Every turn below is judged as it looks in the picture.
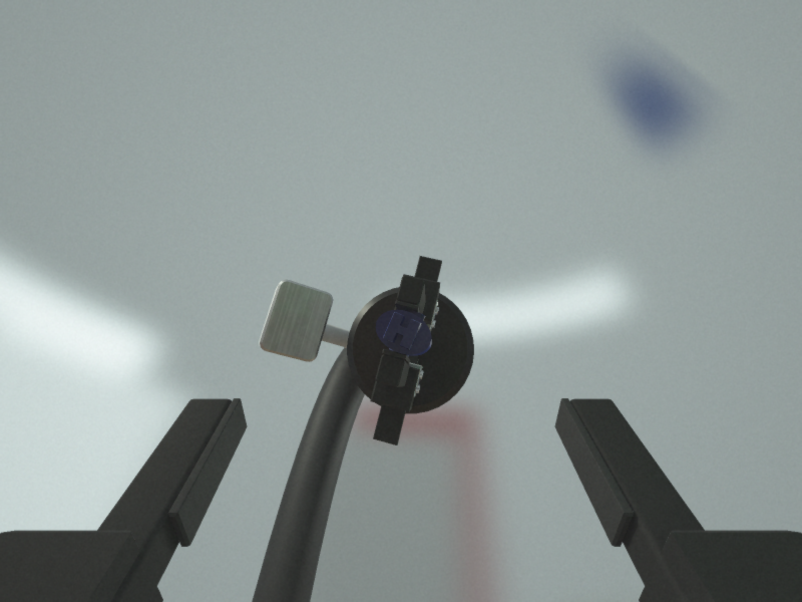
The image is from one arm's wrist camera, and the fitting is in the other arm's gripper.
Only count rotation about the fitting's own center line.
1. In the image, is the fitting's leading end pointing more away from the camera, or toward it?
toward
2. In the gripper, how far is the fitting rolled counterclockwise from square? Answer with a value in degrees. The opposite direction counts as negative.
-9.7
